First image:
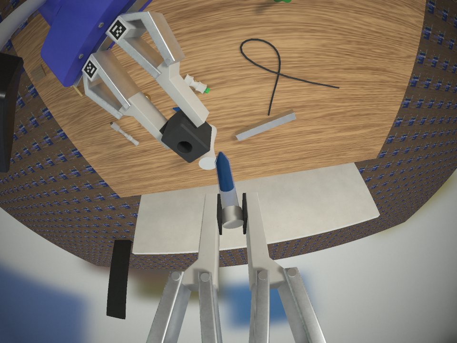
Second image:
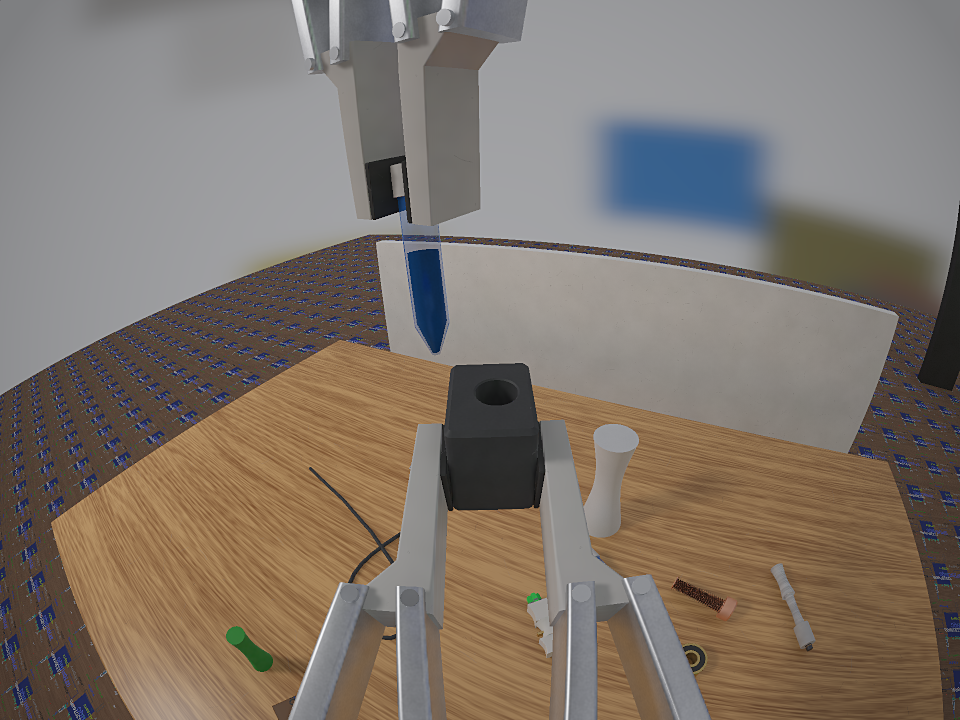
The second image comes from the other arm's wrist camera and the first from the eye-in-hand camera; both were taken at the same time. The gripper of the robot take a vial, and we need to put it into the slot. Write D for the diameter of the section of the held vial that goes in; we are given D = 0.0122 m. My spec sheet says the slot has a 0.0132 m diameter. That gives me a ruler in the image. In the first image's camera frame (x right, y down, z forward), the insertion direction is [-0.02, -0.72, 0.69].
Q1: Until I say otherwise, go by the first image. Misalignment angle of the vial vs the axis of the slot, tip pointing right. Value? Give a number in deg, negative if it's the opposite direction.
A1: -9
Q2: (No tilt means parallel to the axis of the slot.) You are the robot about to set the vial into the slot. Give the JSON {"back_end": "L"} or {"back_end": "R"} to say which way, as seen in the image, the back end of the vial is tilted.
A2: {"back_end": "R"}
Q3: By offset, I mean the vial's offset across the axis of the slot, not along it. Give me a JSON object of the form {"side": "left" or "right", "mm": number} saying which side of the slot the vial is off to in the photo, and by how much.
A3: {"side": "right", "mm": 30.5}
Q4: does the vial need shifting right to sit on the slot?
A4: no
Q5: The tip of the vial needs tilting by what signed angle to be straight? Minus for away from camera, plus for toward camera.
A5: -4°
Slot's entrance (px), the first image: (184, 147)
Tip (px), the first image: (220, 152)
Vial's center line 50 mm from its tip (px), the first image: (229, 204)
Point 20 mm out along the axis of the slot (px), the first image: (180, 164)
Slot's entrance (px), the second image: (496, 391)
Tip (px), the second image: (436, 353)
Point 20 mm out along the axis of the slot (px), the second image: (495, 333)
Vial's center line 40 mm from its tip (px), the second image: (421, 239)
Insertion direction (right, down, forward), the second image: [0.04, 0.85, 0.53]
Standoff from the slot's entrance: 0.4 mm
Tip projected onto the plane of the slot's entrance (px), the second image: (436, 354)
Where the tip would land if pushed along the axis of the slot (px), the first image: (220, 151)
